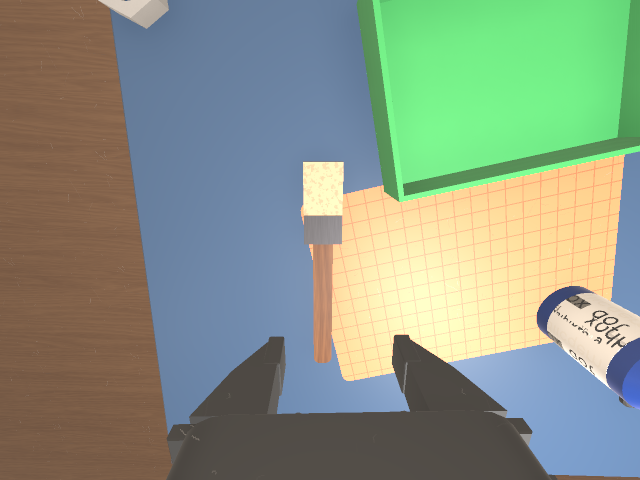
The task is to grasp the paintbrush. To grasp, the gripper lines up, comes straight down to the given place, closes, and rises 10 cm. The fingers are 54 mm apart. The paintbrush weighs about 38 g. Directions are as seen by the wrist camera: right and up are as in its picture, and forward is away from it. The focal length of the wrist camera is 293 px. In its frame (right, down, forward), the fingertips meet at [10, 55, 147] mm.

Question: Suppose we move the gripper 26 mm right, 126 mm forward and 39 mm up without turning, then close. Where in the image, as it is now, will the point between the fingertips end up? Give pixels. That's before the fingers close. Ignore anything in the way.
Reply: [358, 257]

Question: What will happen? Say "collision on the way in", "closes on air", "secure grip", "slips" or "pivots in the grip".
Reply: collision on the way in

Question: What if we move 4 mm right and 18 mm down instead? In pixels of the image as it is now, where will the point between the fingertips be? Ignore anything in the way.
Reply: [346, 386]

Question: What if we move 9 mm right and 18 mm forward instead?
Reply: [353, 338]

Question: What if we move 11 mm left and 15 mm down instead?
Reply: [317, 379]

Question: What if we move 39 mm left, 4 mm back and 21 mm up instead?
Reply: [260, 309]
